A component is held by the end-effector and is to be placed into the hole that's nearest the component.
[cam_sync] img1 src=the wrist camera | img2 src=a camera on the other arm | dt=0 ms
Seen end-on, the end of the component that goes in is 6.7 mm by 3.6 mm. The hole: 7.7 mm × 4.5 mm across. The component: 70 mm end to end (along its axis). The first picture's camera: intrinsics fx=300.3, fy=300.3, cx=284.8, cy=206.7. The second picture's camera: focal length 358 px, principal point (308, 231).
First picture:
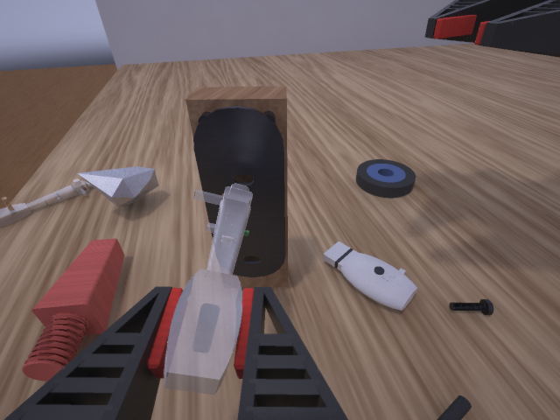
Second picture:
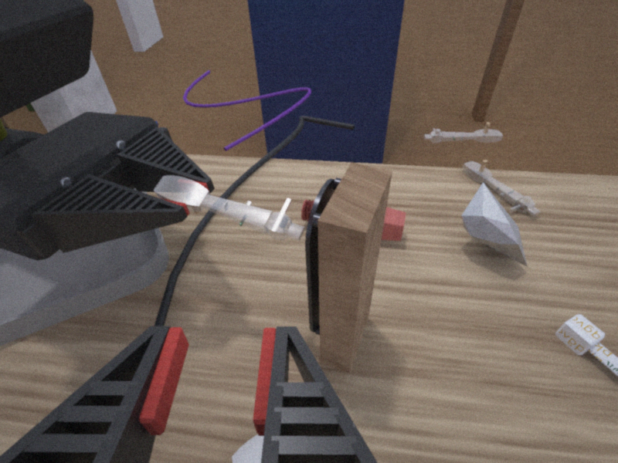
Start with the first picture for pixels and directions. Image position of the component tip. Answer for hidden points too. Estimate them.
(240, 188)
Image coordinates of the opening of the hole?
(243, 179)
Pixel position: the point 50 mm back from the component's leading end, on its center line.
(214, 290)
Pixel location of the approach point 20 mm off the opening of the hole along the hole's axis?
(236, 210)
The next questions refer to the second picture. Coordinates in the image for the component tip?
(301, 233)
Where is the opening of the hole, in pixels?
(321, 242)
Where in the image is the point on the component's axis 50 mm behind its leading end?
(198, 198)
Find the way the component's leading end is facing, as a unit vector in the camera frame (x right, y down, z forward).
[0.93, 0.31, -0.20]
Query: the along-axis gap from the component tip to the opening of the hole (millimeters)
8.8 mm
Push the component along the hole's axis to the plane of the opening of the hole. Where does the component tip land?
(321, 239)
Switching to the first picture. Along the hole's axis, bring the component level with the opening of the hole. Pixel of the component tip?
(242, 176)
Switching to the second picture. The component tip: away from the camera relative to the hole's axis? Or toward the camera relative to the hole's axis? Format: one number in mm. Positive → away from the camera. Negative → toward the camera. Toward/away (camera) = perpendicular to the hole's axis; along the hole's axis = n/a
-1.3
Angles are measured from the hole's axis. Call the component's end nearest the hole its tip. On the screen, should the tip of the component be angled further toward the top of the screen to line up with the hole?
Yes
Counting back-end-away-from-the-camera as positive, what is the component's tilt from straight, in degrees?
-5 degrees
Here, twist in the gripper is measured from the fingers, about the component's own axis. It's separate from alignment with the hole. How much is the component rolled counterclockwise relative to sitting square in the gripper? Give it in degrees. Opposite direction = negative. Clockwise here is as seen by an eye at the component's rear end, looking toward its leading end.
-16
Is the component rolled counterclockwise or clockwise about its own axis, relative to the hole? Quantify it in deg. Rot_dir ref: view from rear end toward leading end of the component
Clockwise, 17°
